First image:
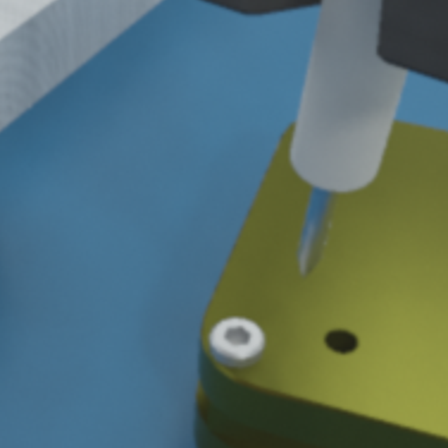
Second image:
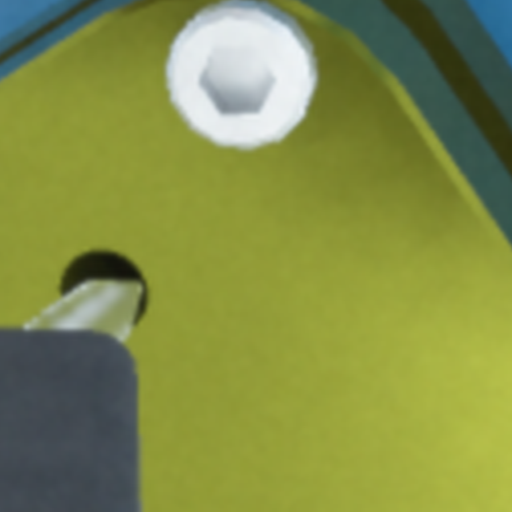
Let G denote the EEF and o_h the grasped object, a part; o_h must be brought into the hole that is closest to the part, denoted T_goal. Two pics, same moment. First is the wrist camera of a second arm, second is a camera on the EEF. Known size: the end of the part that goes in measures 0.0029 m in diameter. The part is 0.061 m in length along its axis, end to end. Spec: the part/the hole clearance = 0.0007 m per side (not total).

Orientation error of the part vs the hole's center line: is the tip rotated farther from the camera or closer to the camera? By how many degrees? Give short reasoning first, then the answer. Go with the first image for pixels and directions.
If it were straight, the part would be seen about 47° from end-on
It's seen about 39° from end-on
Its rear end leans 47 - 39 = 8° closer to the camera, so its tip points farther from the camera
Answer: farther, 8 degrees

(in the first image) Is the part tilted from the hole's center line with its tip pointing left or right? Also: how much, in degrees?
left, 4 degrees

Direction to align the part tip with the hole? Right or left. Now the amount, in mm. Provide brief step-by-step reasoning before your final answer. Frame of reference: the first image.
Tip at (303, 277), hole at (341, 341)
Gap along the axis ≈ 10.0 mm
Pushed straight in, it lands at (294, 337)
Its miss has a component of 47.2 px left
Scale that way ≈ 8.25 px/mm
Offset = 47.2 / 8.25 = 5.7 mm
Answer: right, 5.7 mm
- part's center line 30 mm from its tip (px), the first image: (353, 85)
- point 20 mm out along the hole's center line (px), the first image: (366, 216)
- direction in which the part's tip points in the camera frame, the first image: [-0.04, 0.61, 0.79]
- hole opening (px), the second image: (104, 292)
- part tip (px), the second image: (137, 287)
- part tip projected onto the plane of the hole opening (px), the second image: (185, 210)
